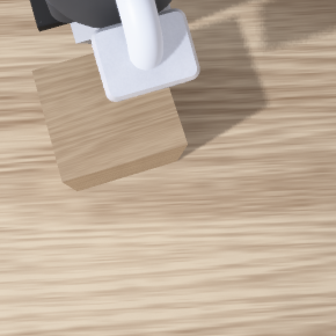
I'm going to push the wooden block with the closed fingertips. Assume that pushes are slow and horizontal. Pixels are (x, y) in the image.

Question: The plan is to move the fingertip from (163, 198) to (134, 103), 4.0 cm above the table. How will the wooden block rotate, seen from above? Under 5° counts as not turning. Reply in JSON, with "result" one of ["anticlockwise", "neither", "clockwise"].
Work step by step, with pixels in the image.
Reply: In the image, it goes mostly up.
The center of mass is at (111, 120).
The push's line passes right of the center of mass.
Pushing up, right of the center of mass, turns it counterclockwise.
Answer: {"result": "anticlockwise"}
